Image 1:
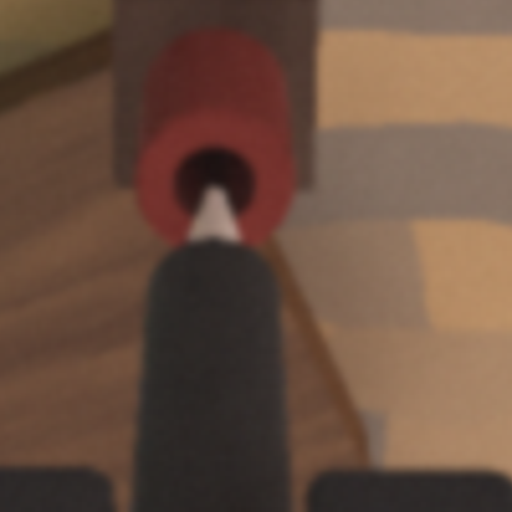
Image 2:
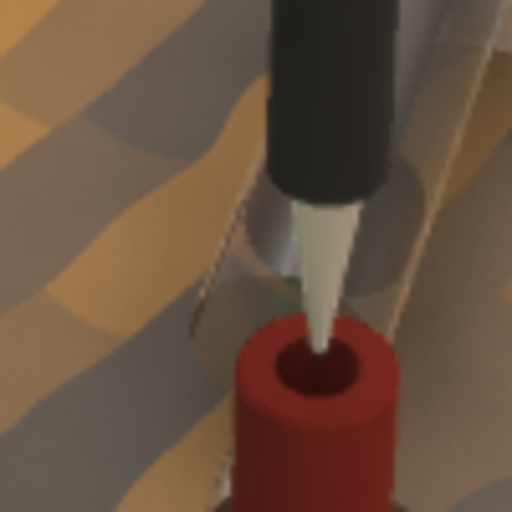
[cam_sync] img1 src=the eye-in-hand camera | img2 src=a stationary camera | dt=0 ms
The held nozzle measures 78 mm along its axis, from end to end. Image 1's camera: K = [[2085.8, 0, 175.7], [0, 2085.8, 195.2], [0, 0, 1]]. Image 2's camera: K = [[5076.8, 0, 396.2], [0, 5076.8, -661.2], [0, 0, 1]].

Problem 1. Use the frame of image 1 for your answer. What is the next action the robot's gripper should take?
It's lined up and straight, so guide it straight in.

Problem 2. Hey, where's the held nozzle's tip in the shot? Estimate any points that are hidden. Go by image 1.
(214, 195)

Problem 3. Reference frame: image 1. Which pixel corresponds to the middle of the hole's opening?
(214, 185)

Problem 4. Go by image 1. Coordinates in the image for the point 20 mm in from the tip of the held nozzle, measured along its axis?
(213, 322)

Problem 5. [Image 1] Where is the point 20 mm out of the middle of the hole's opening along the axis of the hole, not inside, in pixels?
(213, 309)

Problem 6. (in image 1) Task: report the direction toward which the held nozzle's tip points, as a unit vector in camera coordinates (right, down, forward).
[0.02, -0.38, 0.93]

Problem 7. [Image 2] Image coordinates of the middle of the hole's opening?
(318, 366)

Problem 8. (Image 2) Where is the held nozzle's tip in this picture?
(318, 346)

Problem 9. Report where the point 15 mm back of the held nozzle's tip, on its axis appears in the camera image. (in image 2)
(326, 181)

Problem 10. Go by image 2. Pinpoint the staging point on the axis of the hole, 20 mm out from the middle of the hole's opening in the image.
(328, 145)

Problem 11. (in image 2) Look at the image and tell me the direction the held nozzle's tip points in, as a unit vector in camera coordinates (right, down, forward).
[-0.04, 0.83, 0.55]

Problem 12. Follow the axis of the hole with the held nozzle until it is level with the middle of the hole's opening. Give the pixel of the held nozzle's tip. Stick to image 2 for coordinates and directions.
(318, 366)

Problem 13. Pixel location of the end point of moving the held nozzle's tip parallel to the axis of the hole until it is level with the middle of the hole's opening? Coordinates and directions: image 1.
(214, 185)
